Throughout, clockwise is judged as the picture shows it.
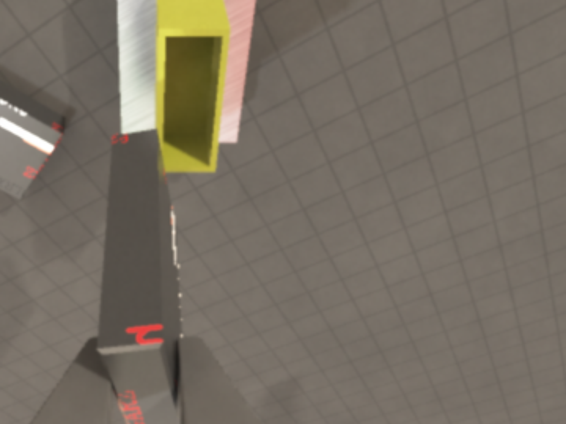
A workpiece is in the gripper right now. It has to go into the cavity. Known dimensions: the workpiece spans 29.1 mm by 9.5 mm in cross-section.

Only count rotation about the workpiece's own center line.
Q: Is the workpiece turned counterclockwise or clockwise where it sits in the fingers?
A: Counterclockwise

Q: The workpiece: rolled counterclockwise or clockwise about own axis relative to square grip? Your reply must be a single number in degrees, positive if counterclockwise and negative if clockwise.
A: +10
